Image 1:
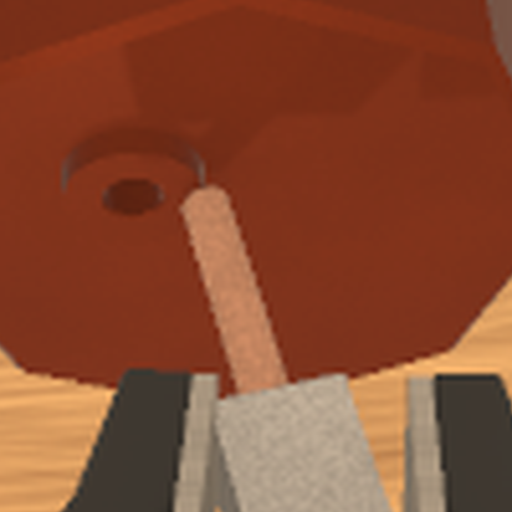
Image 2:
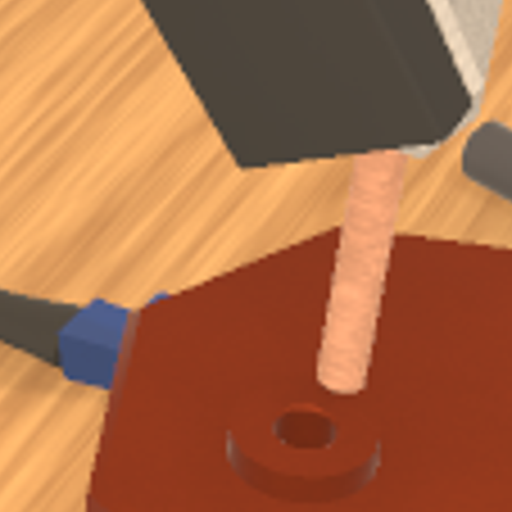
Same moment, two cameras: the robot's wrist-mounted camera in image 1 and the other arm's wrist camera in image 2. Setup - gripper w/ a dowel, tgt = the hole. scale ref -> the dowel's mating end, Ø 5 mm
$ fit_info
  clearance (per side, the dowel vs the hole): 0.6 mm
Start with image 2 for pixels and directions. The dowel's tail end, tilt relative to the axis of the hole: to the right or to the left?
right
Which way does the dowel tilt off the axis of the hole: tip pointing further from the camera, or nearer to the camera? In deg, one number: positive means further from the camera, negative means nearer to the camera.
-10.2
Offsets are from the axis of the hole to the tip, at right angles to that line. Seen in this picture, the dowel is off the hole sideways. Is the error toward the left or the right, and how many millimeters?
Toward the right, 3 mm
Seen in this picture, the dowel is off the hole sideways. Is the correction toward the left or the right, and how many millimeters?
Toward the left, 3 mm
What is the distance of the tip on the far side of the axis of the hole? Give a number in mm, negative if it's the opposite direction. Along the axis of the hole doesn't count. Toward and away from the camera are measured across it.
7
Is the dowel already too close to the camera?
No
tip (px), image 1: x=204, y=199
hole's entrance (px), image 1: x=133, y=199
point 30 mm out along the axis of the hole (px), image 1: x=141, y=436
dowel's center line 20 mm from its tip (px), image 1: x=251, y=348
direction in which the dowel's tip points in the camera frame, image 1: [-0.20, -0.66, 0.72]
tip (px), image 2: x=339, y=383
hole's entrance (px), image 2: x=305, y=426
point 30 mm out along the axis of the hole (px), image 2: x=329, y=177
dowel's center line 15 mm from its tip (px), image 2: x=363, y=252
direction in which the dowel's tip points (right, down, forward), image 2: [-0.22, 0.79, 0.57]
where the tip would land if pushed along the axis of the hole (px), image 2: x=339, y=387
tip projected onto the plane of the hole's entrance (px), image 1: x=203, y=196
